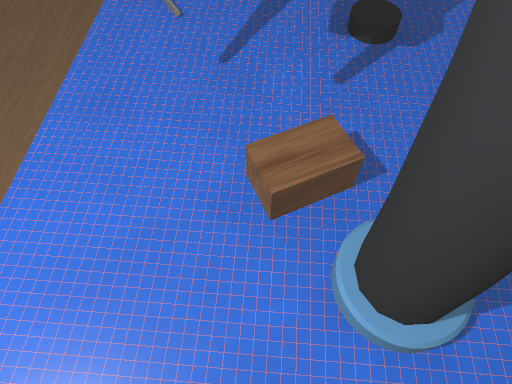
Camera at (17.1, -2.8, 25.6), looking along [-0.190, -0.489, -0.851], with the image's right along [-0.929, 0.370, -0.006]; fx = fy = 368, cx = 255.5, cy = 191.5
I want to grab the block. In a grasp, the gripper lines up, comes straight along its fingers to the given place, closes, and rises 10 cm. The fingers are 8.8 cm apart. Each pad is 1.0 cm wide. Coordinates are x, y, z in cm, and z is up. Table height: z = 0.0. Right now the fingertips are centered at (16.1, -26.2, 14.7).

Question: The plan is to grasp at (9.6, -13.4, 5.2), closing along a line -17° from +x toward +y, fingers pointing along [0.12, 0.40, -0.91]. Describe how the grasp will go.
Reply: The fingers miss it, and close on air.
